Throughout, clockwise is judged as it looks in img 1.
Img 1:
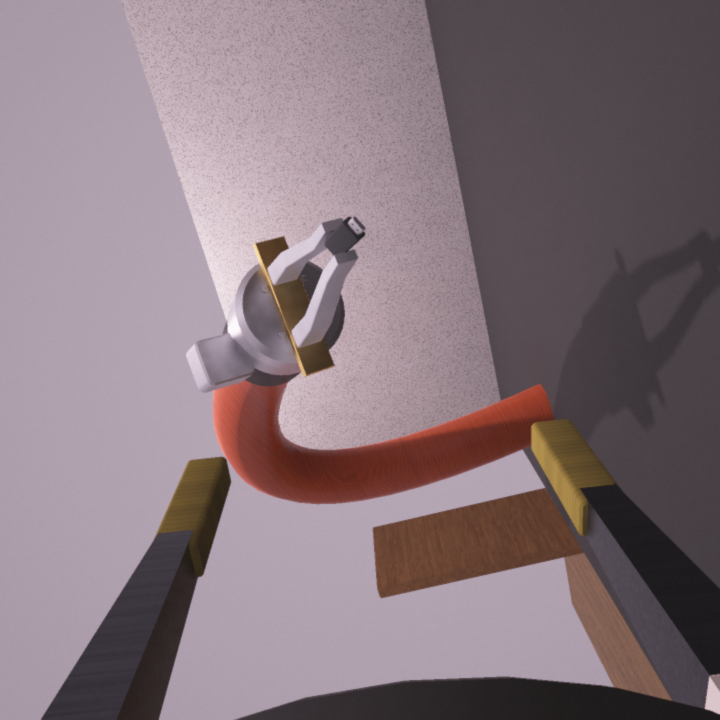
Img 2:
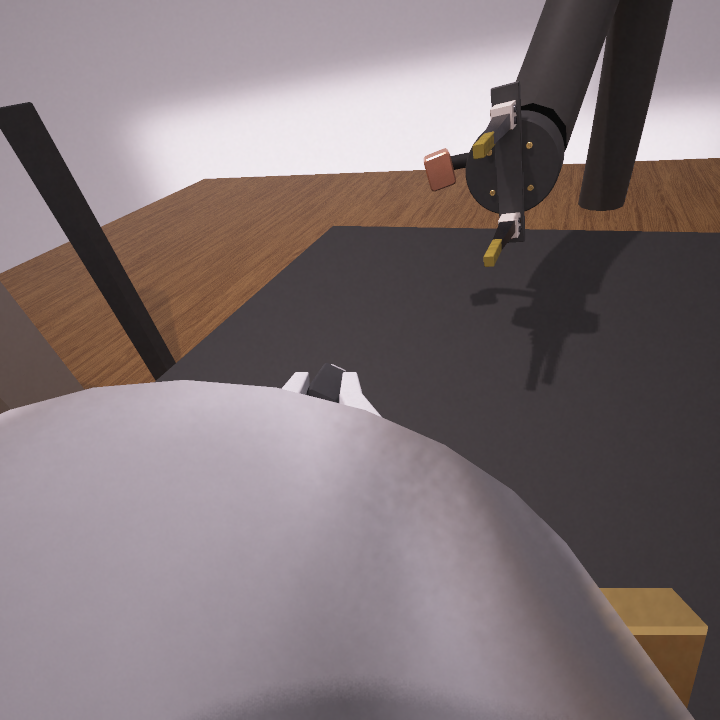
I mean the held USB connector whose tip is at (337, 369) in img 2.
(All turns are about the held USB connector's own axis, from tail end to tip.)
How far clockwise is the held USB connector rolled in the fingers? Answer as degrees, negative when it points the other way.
-24

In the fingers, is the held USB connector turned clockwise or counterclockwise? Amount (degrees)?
24° counterclockwise
